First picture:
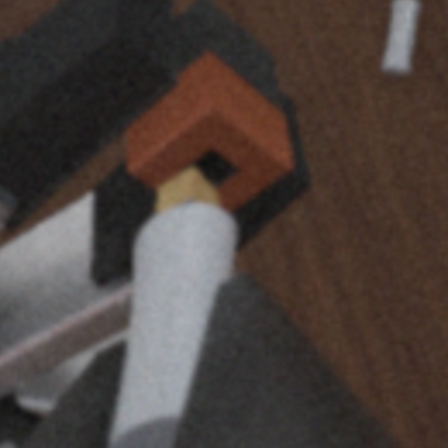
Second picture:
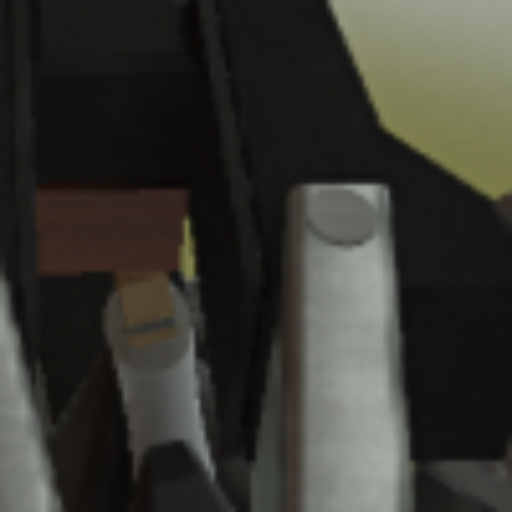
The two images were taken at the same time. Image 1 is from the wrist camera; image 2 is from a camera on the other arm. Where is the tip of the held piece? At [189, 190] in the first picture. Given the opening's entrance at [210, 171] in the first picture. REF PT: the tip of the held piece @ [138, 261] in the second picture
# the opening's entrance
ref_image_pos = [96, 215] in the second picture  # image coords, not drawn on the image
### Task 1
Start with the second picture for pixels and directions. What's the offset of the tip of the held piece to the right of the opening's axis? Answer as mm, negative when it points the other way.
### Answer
+4
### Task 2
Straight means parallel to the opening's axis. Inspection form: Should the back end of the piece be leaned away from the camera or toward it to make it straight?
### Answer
The back end should be leaned 4° toward the camera.
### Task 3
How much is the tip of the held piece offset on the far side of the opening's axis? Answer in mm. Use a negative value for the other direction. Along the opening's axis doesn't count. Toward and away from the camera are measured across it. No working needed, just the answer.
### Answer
+1
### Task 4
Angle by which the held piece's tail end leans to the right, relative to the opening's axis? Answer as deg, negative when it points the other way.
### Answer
+9
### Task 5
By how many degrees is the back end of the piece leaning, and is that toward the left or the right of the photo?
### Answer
9°, toward the right.
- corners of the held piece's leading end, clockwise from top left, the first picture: [159, 186], [193, 165], [219, 194], [185, 214]
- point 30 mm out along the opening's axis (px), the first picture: [228, 392]
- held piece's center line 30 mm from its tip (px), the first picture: [173, 402]
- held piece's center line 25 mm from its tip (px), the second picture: [164, 421]
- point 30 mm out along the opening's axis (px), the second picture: [85, 430]
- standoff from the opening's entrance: 7 mm
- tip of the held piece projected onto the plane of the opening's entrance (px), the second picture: [142, 211]
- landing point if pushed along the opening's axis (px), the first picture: [187, 150]
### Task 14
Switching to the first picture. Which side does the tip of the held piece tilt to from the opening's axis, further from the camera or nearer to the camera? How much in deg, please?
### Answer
further, 9°
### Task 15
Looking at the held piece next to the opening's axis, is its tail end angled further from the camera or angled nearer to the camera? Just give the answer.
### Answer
nearer
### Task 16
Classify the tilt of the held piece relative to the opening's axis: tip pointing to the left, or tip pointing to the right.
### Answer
right
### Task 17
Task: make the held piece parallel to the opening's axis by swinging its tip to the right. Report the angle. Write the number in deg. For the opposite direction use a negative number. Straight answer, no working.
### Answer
-4
